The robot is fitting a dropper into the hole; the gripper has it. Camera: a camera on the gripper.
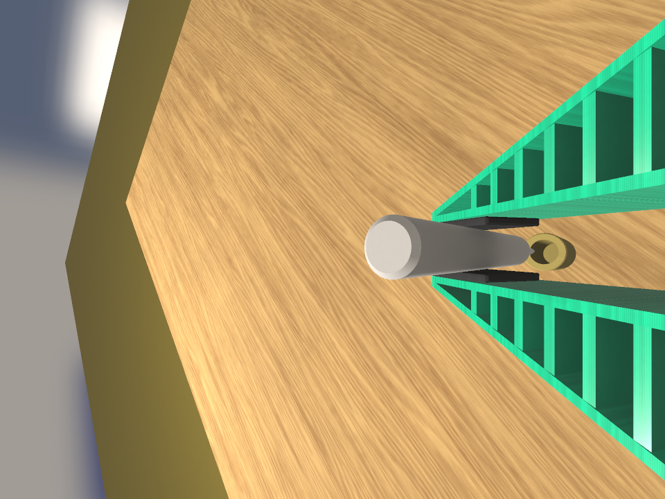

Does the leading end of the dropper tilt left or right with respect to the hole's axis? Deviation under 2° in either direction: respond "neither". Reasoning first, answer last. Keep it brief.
Leading end at [532, 251]
50 mm back along its center line: [497, 250]
If it were straight, that would be at [497, 246]
The difference has a component of 0.2 px right
At about 3.82 px/mm, that's 0.2 / 3.82 = 0.1 mm
Its back end leans asin(0.1 / 50) = 0° that way
Answer: neither
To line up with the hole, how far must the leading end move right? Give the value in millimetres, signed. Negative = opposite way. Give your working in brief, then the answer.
Leading end at [532, 251], hole at [543, 251]
Gap along the axis ≈ 1.3 mm
Pushed straight in, it lands at [533, 251]
Its miss has a component of 10.6 px left
Scale that way ≈ 2.93 px/mm
Offset = 10.6 / 2.93 = 3.6 mm
Answer: 3.6
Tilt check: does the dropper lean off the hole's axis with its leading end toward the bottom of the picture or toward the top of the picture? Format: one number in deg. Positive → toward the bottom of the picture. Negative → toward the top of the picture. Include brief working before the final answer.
Leading end at [532, 251]
50 mm back along its center line: [497, 250]
If it were straight, that would be at [497, 246]
The difference has a component of 4.0 px toward the bottom of the picture
At about 3.52 px/mm, that's 4.0 / 3.52 = 1.1 mm
Its back end leans asin(1.1 / 50) = 1° that way, so its leading end points toward the top of the picture
Answer: -1
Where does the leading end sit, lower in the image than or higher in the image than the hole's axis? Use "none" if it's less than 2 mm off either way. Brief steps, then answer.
Leading end at [532, 251], hole at [543, 251]
Gap along the axis ≈ 1.3 mm
Pushed straight in, it lands at [533, 251]
Its miss has a component of 0.8 px toward the top of the picture
Scale that way ≈ 2.51 px/mm
Offset = 0.8 / 2.51 = 0.3 mm
Answer: none
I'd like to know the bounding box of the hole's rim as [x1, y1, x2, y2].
[529, 239, 558, 264]
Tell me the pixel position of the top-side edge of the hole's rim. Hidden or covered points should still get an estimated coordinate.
[543, 239]
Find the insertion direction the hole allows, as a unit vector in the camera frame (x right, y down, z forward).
[0.66, 0.03, 0.75]
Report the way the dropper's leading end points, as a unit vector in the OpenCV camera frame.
[0.66, 0.01, 0.75]
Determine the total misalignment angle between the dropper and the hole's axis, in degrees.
1°
